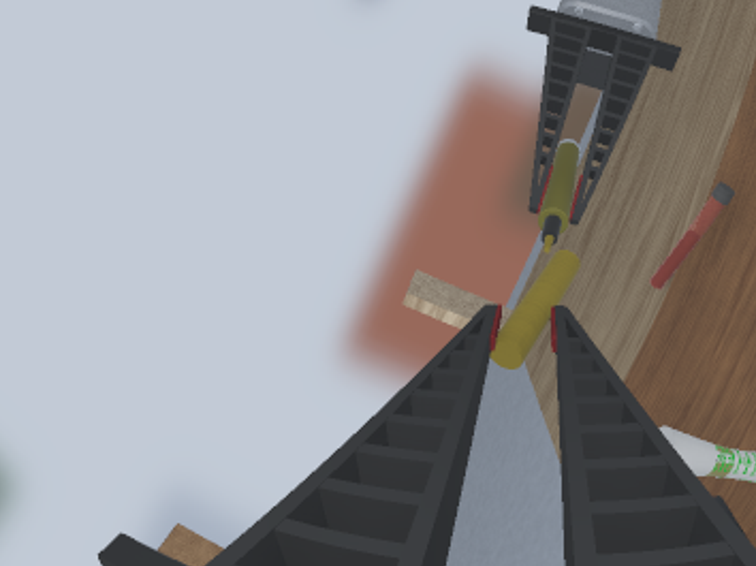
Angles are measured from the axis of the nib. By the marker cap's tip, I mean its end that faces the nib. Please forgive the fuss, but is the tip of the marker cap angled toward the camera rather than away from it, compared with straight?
Yes
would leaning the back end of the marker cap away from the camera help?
no
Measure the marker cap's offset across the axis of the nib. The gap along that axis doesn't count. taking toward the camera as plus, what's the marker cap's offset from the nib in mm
+3.4 mm
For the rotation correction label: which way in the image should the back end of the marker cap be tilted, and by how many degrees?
Right, 14°
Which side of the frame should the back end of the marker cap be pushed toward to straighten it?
Right
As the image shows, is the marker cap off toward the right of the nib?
Yes
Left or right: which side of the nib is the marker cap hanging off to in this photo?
right
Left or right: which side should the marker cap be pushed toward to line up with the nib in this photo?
left
